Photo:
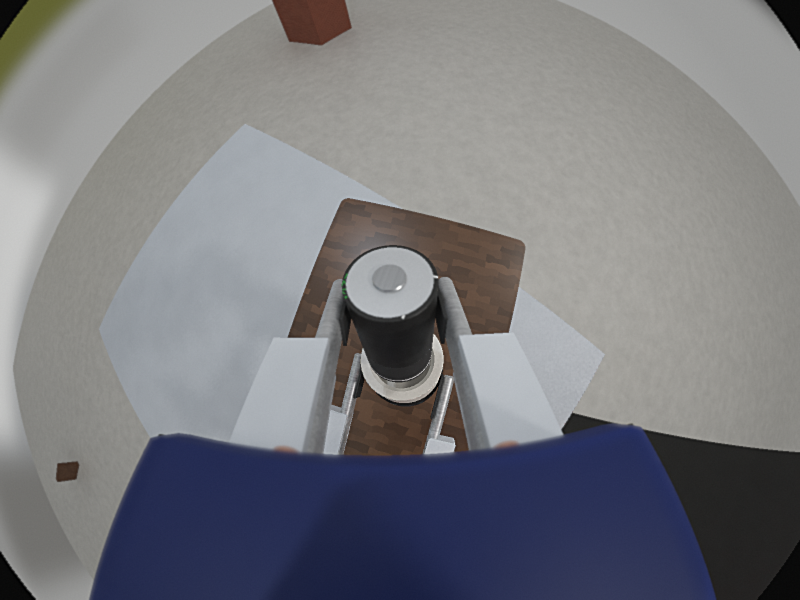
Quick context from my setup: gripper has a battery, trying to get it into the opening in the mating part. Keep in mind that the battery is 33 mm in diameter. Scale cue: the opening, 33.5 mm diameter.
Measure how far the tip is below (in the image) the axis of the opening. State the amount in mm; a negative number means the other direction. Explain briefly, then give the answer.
Tip at (399, 352), opening at (401, 358)
Gap along the axis ≈ 17.1 mm
Pushed straight in, it lands at (401, 358)
Its miss has a component of 0.0 px toward the top of the picture
Scale that way ≈ 1.71 px/mm
Offset = 0.0 / 1.71 = 0.0 mm
Final answer: 0.0
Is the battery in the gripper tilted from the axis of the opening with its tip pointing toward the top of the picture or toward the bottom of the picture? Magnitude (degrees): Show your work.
Tip at (399, 352)
50 mm back along its center line: (391, 297)
If it were straight, that would be at (388, 320)
The difference has a component of 23.4 px toward the top of the picture
At about 2.58 px/mm, that's 23.4 / 2.58 = 9.1 mm
Its tail end leans asin(9.1 / 50) = 10° that way, so its tip points toward the bottom of the picture
Final answer: down, 10 degrees
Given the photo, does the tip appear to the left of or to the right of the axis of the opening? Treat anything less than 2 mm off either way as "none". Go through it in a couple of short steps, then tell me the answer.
Tip at (399, 352), opening at (401, 358)
Gap along the axis ≈ 17.1 mm
Pushed straight in, it lands at (401, 358)
Its miss has a component of 0.1 px to the right
Scale that way ≈ 1.75 px/mm
Offset = 0.1 / 1.75 = 0.1 mm
Final answer: none
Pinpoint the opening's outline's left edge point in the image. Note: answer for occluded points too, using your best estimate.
(372, 359)
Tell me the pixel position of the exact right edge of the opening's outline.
(430, 358)
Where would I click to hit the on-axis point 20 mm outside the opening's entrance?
(398, 350)
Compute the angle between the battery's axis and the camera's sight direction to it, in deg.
24 degrees
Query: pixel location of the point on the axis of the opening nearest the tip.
(399, 352)
